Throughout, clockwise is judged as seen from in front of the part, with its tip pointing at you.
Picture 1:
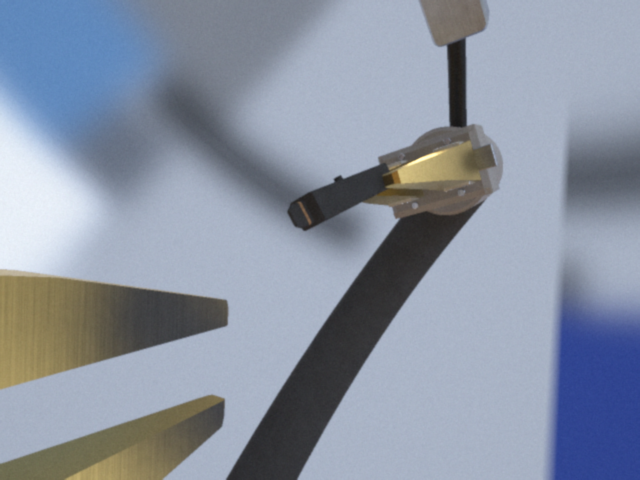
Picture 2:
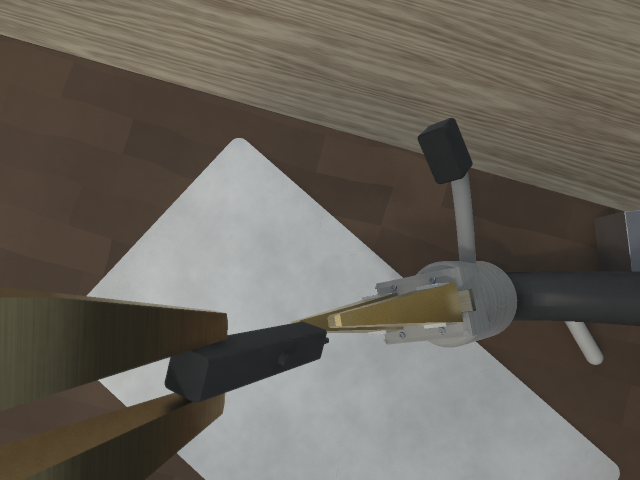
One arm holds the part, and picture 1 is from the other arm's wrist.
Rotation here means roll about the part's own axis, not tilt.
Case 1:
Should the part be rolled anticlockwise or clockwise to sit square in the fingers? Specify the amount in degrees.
10° clockwise

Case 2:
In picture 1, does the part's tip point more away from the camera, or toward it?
toward
